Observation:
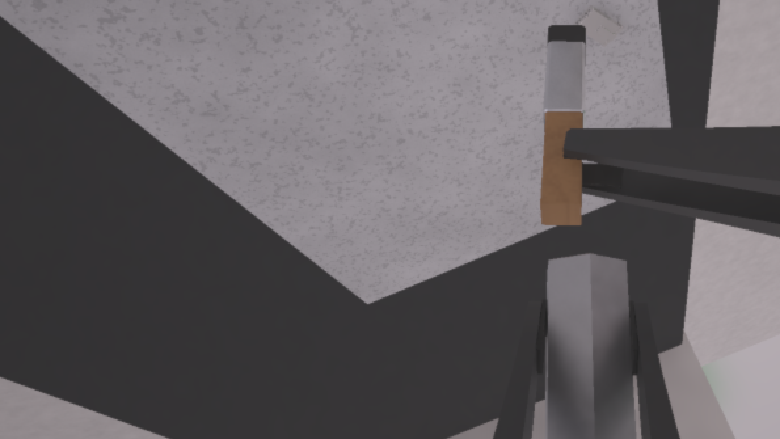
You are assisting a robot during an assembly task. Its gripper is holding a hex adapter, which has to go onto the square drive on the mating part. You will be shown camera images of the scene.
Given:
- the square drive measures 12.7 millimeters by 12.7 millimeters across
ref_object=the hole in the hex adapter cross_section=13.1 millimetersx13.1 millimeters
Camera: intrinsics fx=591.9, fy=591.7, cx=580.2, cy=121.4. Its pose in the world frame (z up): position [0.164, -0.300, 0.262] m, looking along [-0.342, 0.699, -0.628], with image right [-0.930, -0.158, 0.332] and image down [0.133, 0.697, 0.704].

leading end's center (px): (585, 266)
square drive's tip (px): (561, 214)
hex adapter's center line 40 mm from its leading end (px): (588, 418)
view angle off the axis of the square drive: 59 deg
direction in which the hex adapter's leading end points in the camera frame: [-0.02, -0.86, 0.51]
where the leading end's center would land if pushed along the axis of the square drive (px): (585, 216)
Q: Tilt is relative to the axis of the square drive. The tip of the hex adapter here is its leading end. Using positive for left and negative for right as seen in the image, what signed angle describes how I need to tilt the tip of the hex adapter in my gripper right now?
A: -2°
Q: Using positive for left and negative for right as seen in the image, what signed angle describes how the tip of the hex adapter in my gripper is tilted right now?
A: 2°
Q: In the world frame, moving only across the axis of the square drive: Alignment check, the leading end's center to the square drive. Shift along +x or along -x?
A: +x
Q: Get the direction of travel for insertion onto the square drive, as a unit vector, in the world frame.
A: [-0.33, -0.08, -0.94]
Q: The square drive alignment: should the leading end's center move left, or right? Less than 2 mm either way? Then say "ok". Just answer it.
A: left
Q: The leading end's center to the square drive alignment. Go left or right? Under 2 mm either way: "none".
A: left
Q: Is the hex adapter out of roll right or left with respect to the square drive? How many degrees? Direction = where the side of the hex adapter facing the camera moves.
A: right, 5 deg
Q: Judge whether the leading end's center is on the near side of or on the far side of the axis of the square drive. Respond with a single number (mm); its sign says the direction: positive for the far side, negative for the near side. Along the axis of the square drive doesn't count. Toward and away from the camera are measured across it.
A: 1
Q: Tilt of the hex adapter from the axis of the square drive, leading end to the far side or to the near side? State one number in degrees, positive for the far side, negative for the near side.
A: -10
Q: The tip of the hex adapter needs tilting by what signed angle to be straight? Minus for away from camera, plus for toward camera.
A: -10°
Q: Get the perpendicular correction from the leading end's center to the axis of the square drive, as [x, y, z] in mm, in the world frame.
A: [7.2, 0.5, -2.6]
